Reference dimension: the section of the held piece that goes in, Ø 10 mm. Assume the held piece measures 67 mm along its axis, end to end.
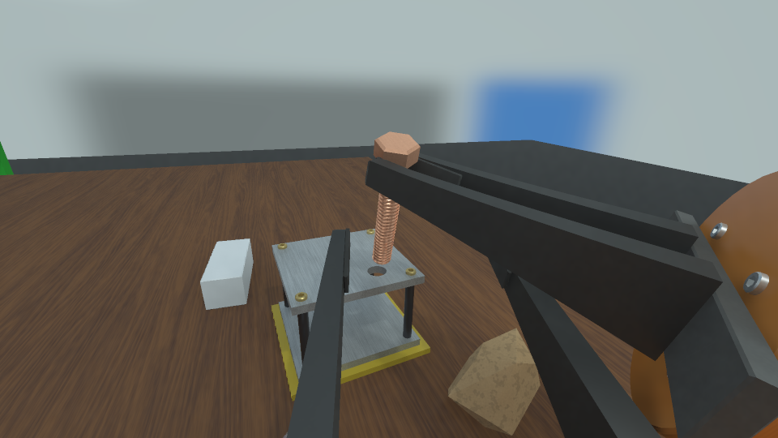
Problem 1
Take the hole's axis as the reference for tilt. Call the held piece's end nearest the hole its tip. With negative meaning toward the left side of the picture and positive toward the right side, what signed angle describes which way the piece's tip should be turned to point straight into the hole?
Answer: +5°
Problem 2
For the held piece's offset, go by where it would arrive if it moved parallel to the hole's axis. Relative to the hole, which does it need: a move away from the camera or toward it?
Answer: away
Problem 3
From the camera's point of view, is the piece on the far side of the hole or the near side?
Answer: The near side
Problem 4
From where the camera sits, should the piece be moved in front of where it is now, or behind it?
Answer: behind
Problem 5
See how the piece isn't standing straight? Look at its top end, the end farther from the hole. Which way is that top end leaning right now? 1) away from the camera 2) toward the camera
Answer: 2
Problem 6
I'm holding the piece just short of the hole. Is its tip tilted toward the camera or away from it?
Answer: Away from the camera.
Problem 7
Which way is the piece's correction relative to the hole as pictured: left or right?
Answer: Left
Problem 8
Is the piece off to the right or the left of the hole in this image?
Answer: The right
